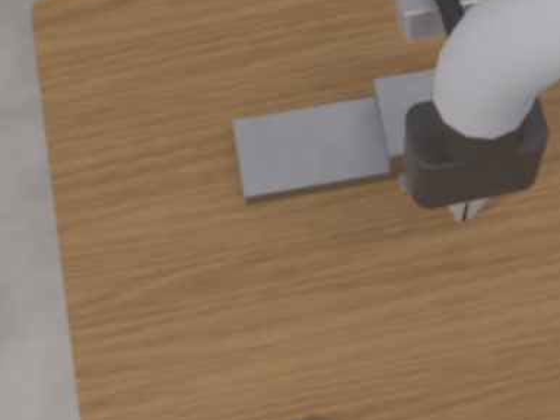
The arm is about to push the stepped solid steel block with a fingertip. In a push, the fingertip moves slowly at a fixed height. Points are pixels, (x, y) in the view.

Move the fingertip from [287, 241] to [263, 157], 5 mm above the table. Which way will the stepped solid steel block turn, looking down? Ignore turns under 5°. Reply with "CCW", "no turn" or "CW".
CW
